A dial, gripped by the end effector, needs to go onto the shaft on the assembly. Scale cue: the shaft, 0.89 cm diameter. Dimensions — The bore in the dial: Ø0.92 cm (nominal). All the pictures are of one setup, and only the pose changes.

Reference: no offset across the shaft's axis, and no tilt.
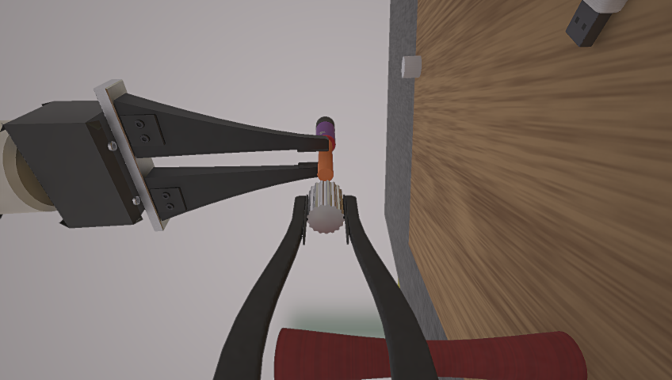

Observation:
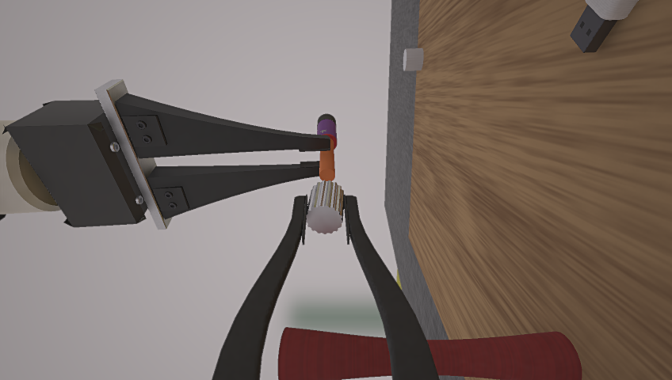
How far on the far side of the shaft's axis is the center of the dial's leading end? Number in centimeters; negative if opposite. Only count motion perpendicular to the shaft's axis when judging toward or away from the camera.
-0.14
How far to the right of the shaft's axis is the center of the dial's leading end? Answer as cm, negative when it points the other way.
0.00
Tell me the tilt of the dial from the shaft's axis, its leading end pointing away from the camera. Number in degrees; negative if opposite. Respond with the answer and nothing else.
0
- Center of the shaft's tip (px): (327, 175)
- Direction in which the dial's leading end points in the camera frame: [0.05, -0.59, 0.81]
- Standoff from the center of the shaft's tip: 1.96 cm

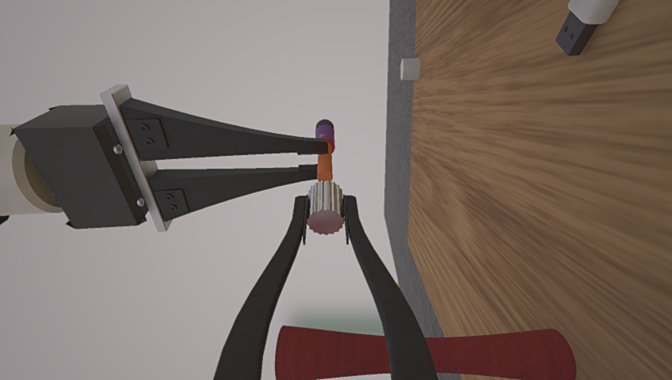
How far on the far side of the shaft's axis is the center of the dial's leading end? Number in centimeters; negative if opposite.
-0.40
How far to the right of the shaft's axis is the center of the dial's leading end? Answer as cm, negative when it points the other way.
0.04
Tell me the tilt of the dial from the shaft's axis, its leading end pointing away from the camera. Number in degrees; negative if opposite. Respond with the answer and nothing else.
-7
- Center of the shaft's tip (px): (324, 177)
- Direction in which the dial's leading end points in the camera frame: [-0.03, -0.67, 0.75]
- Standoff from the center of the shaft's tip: 2.23 cm

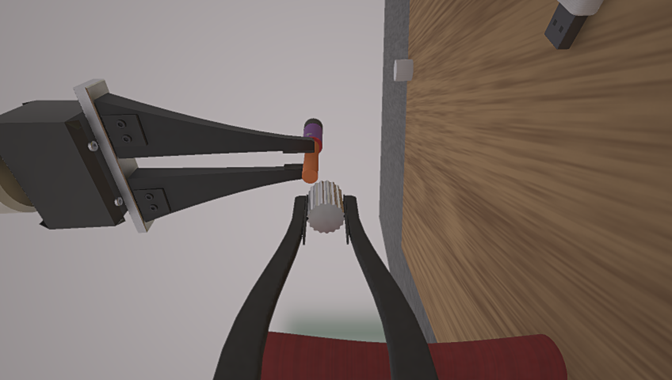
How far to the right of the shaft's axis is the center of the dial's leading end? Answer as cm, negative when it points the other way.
0.82
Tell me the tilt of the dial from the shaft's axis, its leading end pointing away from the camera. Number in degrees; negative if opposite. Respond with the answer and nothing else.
2
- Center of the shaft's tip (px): (310, 176)
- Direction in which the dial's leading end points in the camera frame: [-0.06, -0.54, 0.84]
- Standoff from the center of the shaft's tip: 1.82 cm

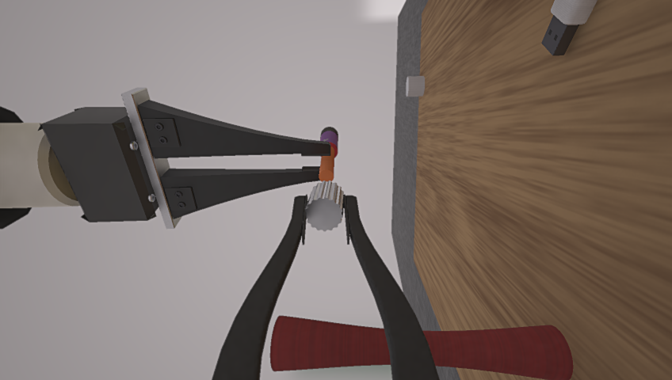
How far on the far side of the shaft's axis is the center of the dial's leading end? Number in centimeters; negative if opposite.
-0.39
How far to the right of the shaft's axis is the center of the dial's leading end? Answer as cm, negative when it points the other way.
0.14
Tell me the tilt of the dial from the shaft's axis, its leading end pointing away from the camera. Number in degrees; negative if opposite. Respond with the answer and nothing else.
6
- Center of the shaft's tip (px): (326, 176)
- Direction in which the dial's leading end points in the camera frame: [0.05, -0.42, 0.91]
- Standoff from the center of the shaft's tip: 2.95 cm

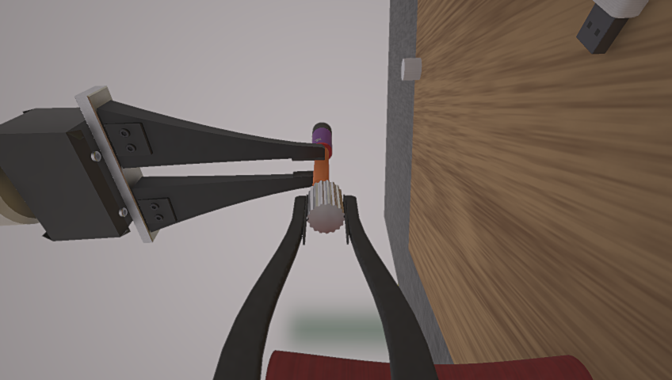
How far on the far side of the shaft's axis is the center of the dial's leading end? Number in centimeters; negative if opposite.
-0.07
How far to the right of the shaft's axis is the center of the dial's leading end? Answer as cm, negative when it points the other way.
0.21
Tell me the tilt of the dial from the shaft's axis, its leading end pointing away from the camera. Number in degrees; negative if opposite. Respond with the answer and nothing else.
1
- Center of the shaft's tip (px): (321, 186)
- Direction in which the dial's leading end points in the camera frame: [-0.06, -0.55, 0.83]
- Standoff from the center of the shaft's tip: 0.93 cm

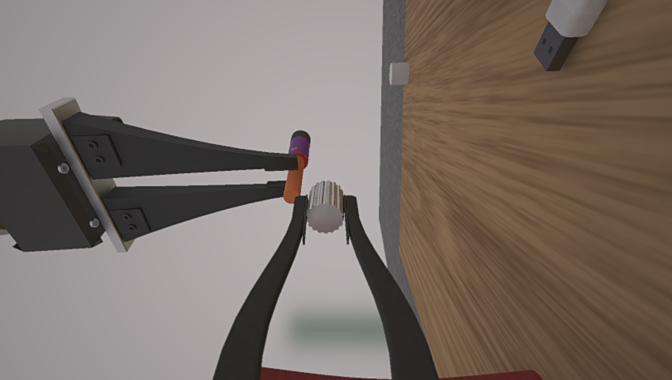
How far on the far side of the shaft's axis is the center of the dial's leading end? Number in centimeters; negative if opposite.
-0.74
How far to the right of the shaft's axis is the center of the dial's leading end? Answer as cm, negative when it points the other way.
1.77
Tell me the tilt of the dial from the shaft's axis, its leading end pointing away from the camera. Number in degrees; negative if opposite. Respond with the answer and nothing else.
2
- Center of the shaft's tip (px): (291, 197)
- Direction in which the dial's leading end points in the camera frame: [0.00, -0.54, 0.84]
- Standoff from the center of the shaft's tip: 0.62 cm

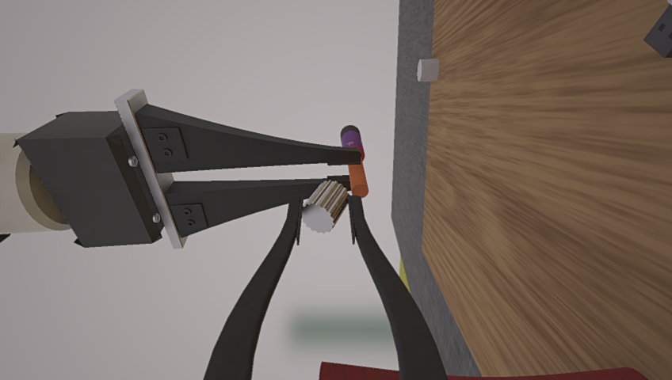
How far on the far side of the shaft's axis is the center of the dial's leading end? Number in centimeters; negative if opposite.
-0.26
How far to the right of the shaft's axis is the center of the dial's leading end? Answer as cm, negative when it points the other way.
-1.35
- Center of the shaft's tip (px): (360, 191)
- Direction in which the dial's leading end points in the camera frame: [0.38, -0.55, 0.74]
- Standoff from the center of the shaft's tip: 0.42 cm
